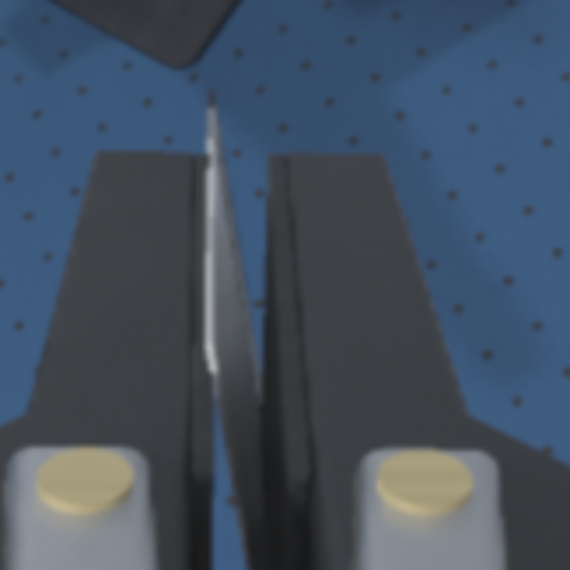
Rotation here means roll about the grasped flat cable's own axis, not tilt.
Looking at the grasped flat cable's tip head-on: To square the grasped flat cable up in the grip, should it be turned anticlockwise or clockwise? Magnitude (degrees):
10° anticlockwise
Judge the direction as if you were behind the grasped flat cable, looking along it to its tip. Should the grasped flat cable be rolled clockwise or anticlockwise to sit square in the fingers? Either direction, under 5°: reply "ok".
Clockwise
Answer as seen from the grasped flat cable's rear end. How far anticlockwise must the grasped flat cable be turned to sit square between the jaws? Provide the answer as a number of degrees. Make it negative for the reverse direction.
-10
